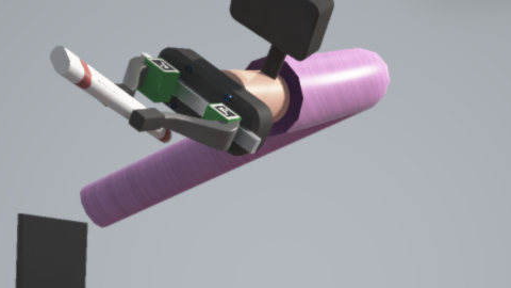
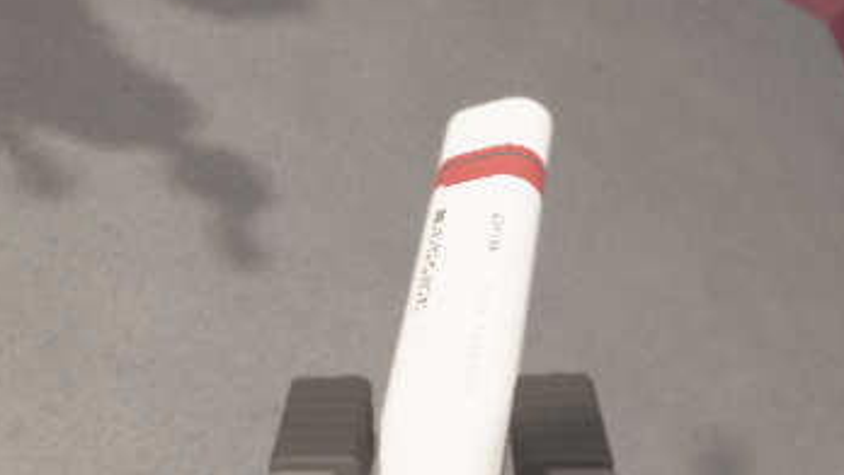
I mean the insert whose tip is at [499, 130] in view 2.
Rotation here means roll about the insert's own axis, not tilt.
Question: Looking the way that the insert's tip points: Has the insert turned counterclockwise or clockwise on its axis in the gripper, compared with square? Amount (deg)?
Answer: Counterclockwise, 23°
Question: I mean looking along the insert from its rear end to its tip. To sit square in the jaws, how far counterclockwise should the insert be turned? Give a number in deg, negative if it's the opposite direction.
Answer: -23
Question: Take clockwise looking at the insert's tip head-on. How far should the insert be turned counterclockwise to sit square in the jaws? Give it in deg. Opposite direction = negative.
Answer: 23
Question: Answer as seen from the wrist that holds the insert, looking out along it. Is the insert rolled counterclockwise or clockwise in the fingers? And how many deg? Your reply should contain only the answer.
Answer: Counterclockwise, 23°
